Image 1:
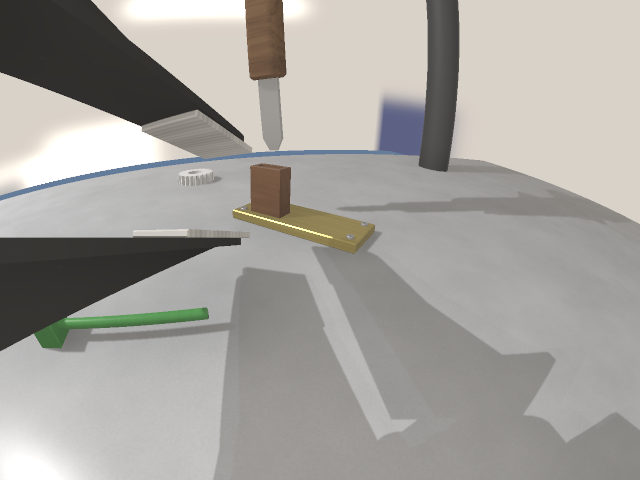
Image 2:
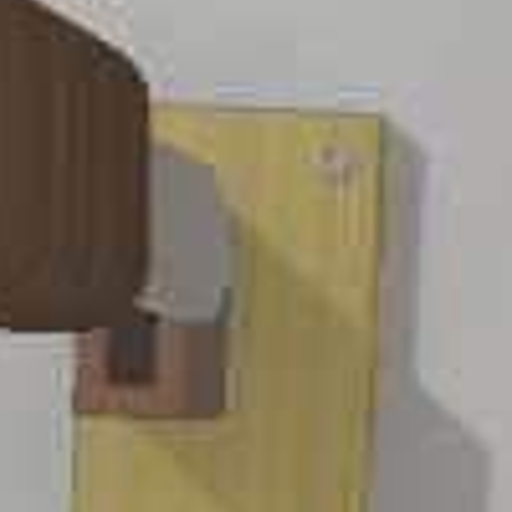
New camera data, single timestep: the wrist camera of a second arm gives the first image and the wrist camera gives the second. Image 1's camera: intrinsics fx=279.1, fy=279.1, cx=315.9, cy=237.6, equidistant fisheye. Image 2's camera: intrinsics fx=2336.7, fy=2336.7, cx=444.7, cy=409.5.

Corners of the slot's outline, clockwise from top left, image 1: [257, 165], [262, 164], [283, 167], [278, 168]
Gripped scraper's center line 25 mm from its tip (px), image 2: [146, 222]
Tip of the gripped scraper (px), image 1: [274, 150]
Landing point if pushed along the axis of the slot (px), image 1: [273, 163]
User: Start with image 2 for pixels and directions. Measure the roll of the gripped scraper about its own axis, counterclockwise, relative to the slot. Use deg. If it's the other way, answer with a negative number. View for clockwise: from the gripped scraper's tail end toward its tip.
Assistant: +3.3
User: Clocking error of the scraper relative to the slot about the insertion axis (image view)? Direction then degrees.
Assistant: CCW 3.3 deg
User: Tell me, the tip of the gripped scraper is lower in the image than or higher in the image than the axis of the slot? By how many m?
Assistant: 0.004 m higher
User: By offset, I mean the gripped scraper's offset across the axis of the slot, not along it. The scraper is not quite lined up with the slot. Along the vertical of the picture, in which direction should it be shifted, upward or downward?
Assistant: Downward
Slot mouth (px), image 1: [270, 166]
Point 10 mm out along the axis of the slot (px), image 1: [270, 150]
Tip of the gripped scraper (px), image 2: [224, 252]
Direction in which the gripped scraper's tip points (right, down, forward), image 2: [0.17, 0.03, 0.99]
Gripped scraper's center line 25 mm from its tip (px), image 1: [270, 112]
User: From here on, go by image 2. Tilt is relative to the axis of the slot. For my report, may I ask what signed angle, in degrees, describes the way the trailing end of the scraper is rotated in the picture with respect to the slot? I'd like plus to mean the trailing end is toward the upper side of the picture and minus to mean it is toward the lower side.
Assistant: +2.4°
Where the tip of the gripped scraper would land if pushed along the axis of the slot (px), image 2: [235, 257]
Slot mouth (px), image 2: [133, 302]
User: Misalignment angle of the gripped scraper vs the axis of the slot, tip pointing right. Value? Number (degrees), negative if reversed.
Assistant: +7.8
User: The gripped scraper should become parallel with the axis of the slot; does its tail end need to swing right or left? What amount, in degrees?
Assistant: 7.8° right
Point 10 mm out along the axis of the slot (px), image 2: [115, 298]
